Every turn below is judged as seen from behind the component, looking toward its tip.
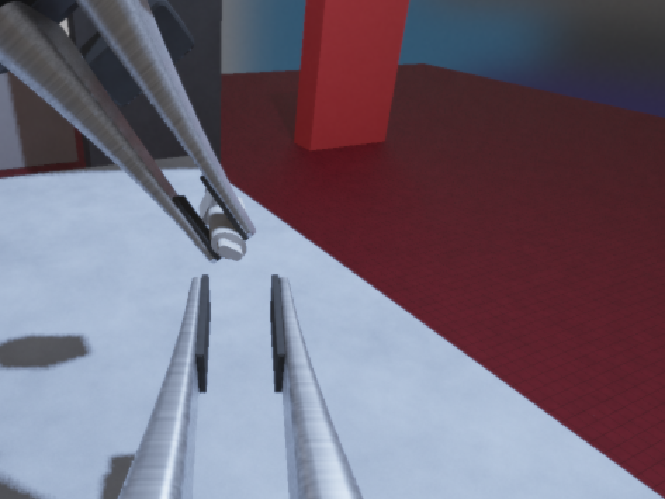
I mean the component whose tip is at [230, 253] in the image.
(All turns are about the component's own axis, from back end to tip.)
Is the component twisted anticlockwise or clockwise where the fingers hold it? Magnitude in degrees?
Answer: 25 deg clockwise
